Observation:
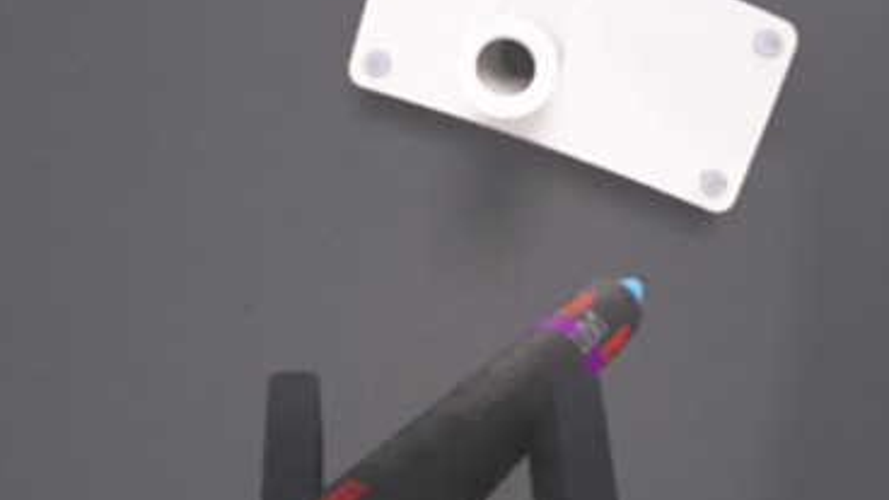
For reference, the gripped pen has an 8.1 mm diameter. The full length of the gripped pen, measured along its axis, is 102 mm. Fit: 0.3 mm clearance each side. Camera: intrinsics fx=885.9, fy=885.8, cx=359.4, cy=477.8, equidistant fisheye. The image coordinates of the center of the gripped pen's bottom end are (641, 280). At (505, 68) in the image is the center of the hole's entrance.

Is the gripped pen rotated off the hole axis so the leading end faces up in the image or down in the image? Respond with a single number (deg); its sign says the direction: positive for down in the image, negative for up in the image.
2
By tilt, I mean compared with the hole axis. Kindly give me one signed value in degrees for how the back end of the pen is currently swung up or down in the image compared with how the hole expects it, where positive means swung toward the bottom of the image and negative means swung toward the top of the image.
-2°
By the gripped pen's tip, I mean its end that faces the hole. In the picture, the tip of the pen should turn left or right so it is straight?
left
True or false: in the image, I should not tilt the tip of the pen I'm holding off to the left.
False
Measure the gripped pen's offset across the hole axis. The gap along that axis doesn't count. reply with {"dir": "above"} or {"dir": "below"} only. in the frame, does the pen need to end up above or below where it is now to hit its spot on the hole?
{"dir": "above"}
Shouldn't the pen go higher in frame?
Yes
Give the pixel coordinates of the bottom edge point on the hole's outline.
(503, 98)
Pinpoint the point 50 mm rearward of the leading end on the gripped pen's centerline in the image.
(509, 404)
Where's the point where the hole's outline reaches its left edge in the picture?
(473, 66)
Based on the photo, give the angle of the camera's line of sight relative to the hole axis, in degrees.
6°
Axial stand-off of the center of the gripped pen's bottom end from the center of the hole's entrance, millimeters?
Unclear from nearly end-on: about 0 to 13 mm. A look from the side would settle it.
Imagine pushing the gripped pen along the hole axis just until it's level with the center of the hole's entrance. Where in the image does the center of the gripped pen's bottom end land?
(637, 262)
